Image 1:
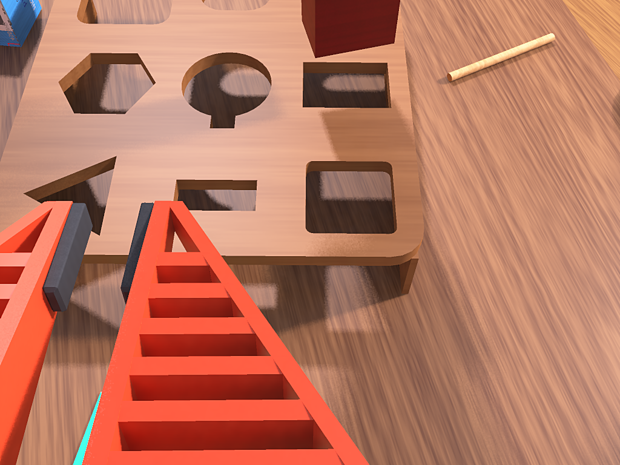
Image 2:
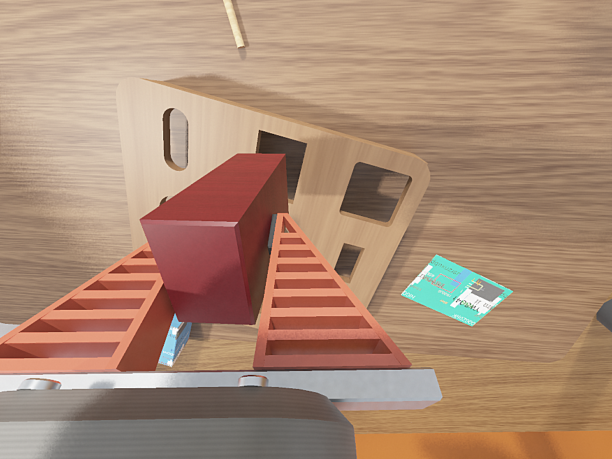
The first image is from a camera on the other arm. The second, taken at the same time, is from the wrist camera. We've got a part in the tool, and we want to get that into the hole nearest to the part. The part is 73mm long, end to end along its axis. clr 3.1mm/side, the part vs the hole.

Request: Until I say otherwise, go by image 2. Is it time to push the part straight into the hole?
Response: No. Roll the part 14° clockwise, as seen from its rear end. Then slide it straight in.
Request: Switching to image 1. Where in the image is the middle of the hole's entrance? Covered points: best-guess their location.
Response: (346, 84)
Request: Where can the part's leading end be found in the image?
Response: (347, 33)
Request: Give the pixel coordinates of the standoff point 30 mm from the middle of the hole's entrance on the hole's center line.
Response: (349, 33)
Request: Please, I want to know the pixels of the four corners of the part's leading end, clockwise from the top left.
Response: (304, 22), (376, 9), (391, 43), (316, 58)
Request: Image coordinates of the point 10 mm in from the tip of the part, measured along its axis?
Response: (348, 14)
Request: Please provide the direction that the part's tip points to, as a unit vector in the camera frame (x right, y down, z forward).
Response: [0.01, 0.51, 0.86]
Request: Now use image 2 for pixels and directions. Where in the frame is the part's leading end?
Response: (265, 186)
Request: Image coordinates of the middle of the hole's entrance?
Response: (276, 169)
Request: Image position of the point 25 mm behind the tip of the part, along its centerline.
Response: (252, 206)
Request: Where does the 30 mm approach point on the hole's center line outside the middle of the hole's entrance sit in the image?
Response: (264, 183)
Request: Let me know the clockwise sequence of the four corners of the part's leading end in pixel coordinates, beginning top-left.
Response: (240, 154), (284, 155), (287, 215), (248, 214)
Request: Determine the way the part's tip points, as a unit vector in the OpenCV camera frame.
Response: [0.05, -0.48, 0.88]
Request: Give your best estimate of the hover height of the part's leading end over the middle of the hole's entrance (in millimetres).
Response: 30.7
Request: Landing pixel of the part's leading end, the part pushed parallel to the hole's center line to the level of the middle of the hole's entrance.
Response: (277, 171)
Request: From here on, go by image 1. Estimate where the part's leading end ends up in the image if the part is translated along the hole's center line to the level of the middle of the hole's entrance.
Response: (343, 85)
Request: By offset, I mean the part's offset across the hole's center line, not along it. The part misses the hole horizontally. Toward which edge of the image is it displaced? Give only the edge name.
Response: left
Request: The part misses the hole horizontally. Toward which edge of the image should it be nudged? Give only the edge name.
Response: right
